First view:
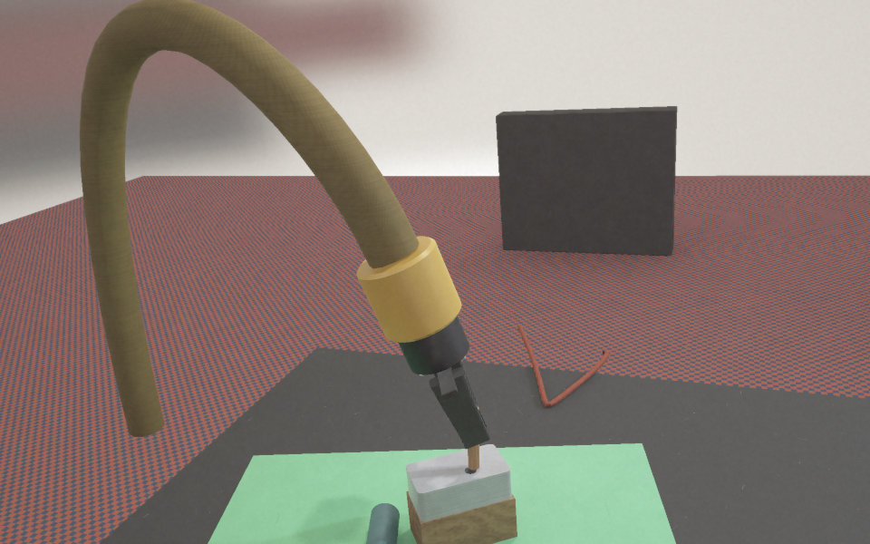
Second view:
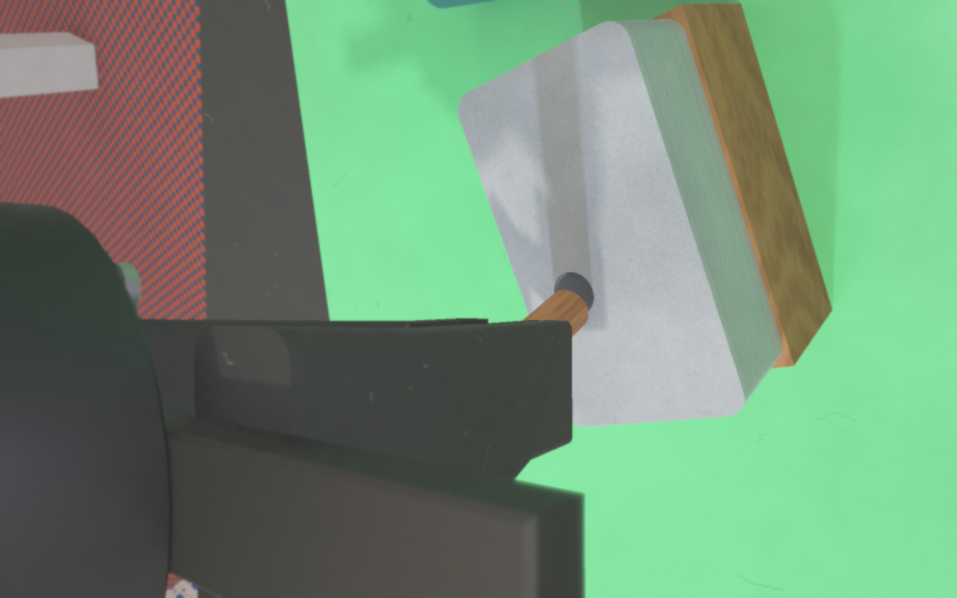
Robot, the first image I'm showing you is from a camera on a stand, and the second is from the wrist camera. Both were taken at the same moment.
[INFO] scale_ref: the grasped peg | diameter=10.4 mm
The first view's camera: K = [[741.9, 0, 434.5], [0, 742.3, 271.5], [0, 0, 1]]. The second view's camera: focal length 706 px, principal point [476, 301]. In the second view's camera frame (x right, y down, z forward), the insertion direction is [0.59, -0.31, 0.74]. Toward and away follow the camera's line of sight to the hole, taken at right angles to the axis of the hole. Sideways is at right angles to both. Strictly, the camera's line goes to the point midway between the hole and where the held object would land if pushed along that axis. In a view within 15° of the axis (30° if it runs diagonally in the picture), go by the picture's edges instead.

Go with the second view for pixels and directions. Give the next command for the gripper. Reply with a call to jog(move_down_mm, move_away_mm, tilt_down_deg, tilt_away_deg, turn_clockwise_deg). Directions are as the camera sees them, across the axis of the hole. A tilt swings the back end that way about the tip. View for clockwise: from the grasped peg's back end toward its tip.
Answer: jog(-2.6, -1.6, -5, 2, 0)
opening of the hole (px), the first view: [470, 470]
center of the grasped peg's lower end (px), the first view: [473, 467]
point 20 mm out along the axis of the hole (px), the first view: [469, 451]
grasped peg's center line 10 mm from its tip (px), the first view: [473, 457]
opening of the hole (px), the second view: [573, 293]
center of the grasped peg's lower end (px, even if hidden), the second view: [569, 308]
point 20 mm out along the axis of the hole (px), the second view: [528, 321]
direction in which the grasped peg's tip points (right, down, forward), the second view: [0.52, -0.37, 0.77]
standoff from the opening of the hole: 2 mm
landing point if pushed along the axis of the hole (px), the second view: [574, 305]
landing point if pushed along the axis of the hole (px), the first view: [473, 470]
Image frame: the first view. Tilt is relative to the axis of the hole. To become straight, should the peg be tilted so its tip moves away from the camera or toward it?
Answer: It should be tilted so its tip moves away from the camera.
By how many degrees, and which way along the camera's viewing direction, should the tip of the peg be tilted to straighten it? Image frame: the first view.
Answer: 5° away from the camera
